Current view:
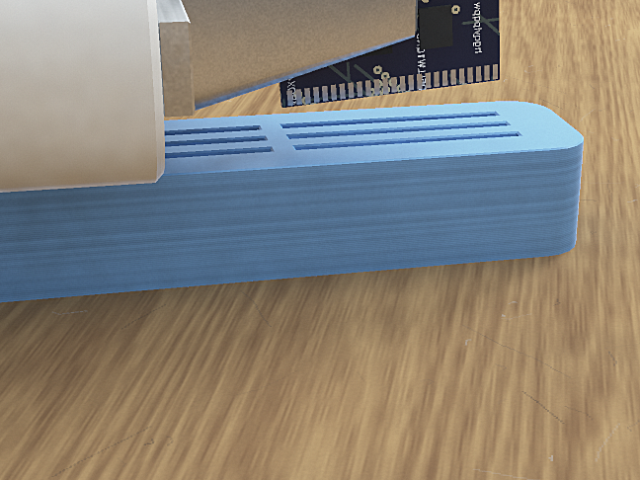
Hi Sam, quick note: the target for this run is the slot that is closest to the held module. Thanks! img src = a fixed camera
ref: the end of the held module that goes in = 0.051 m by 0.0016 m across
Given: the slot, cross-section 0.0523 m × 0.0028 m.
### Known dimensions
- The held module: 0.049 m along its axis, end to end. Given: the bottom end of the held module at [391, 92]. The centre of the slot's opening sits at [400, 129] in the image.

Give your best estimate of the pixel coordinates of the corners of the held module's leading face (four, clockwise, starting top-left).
[283, 105], [495, 78], [497, 80], [284, 108]
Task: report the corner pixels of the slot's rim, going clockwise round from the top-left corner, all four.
[287, 134], [505, 121], [509, 125], [289, 138]
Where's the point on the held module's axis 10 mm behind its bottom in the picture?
[389, 50]
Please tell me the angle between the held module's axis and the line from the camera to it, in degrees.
69
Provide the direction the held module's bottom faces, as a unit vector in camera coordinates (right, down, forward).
[0.05, 0.86, 0.51]
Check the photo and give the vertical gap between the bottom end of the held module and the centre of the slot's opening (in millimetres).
8.8
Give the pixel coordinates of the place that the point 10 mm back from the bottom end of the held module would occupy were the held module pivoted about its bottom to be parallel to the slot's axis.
[392, 49]
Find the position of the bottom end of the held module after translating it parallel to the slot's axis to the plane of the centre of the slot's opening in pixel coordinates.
[391, 130]
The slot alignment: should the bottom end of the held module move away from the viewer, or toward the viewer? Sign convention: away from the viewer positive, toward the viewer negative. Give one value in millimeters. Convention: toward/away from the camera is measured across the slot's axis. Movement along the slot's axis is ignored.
0.4
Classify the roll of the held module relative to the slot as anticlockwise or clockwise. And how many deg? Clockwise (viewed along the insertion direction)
1° clockwise
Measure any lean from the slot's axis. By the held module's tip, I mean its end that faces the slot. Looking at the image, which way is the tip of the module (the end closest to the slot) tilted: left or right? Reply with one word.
right
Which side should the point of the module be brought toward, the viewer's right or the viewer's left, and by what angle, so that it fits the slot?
The viewer's left, 3°
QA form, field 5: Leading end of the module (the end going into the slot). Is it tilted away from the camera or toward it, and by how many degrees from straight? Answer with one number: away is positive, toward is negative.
5°
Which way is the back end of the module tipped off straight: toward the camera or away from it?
The back end is tipped toward the camera.
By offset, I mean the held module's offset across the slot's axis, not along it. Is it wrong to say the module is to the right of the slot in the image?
Yes
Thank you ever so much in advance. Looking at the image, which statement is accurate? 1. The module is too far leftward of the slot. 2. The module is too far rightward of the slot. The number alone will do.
1
